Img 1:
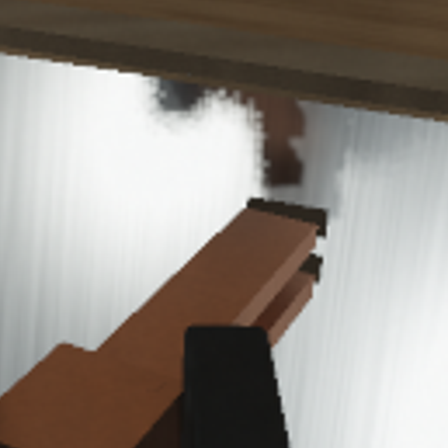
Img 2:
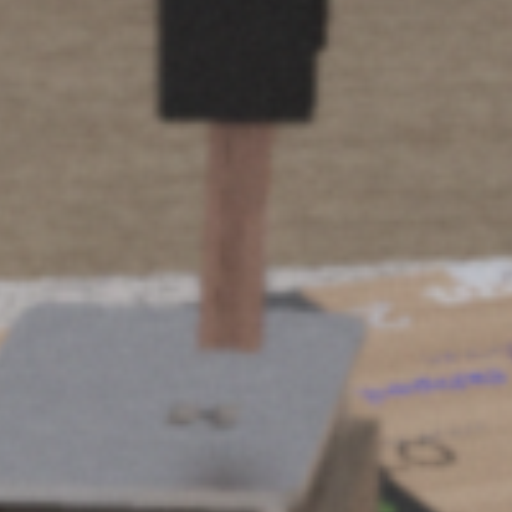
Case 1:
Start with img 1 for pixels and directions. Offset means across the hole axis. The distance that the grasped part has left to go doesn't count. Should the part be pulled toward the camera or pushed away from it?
pushed

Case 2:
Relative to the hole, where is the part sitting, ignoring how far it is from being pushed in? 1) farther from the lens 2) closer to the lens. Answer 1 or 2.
2

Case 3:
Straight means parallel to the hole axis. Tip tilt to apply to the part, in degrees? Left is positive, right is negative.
+15°

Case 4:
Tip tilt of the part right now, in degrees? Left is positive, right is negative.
-15°
